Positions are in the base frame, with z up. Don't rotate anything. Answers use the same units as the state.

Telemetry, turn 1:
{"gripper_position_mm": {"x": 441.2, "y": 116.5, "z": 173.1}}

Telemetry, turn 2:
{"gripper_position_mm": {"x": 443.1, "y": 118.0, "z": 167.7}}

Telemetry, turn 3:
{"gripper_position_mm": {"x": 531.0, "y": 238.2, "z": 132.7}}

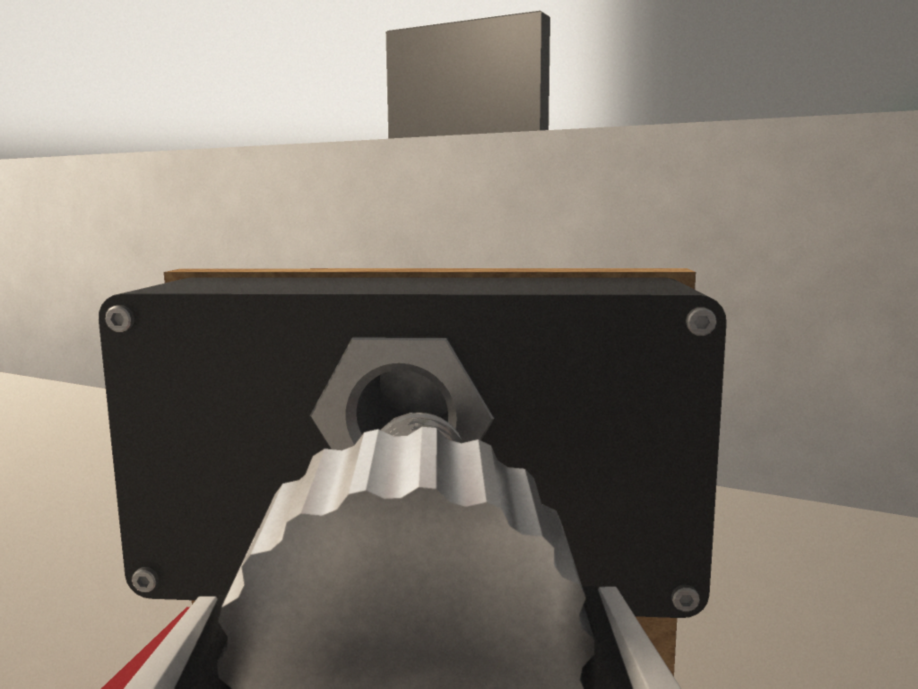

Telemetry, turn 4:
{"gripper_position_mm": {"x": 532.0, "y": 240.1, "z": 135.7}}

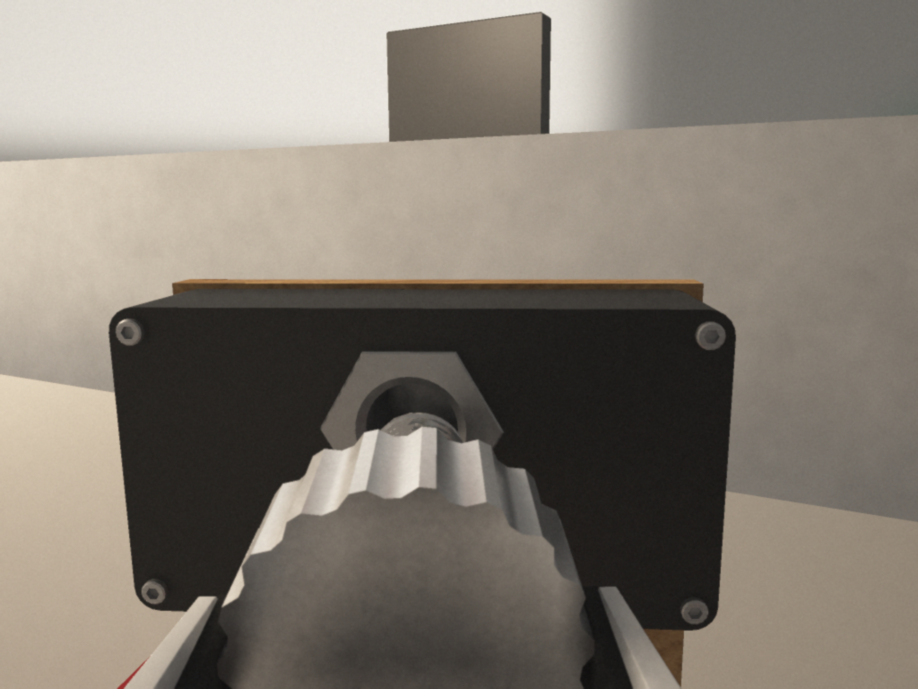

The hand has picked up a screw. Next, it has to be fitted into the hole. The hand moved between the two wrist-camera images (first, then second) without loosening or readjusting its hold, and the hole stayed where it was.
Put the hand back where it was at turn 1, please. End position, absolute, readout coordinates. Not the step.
{"x": 441.2, "y": 116.5, "z": 173.1}
